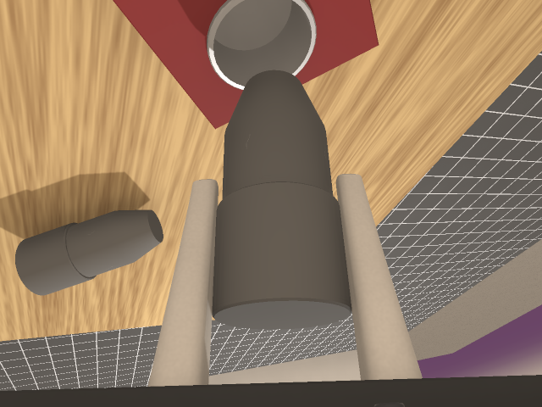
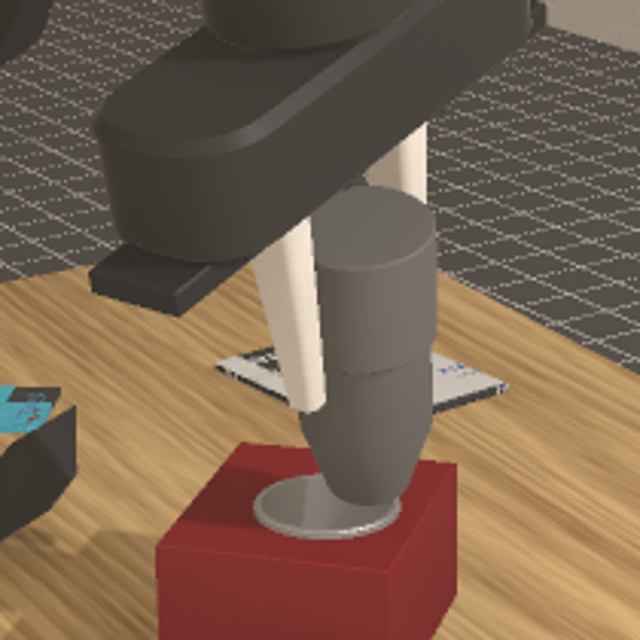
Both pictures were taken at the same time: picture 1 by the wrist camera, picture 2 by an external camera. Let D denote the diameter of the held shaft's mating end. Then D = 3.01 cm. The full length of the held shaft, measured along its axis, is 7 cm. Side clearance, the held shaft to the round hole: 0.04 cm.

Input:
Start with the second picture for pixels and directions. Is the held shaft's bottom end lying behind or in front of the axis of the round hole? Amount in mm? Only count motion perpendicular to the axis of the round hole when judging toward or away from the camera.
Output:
in front, 6.4 mm
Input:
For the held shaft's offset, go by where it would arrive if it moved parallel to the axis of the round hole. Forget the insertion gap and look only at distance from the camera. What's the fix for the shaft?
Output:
Move it away from the camera.
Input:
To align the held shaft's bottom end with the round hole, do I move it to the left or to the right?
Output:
left
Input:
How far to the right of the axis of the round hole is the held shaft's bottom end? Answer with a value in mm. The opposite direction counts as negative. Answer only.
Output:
+9.7
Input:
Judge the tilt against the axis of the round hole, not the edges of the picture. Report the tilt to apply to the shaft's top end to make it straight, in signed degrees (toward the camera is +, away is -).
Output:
-15°
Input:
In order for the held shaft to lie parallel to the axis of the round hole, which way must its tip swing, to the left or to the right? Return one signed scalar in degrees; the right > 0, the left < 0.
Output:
-1
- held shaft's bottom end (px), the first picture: x=273, y=92
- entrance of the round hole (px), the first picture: x=263, y=45
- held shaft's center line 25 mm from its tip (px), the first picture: x=276, y=157
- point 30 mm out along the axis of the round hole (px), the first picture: x=290, y=109
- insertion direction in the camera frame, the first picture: [-0.25, -0.78, 0.57]
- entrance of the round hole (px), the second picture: x=326, y=502
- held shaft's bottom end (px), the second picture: x=368, y=480
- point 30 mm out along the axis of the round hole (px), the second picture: x=324, y=383
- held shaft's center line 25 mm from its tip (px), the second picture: x=365, y=393
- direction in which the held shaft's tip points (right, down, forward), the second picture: [0.11, 0.78, 0.62]
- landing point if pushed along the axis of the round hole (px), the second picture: x=368, y=512
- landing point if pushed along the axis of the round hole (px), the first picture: x=267, y=76
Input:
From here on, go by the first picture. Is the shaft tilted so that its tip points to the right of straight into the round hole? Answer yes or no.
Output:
yes
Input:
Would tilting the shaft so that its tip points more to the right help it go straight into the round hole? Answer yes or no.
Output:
no
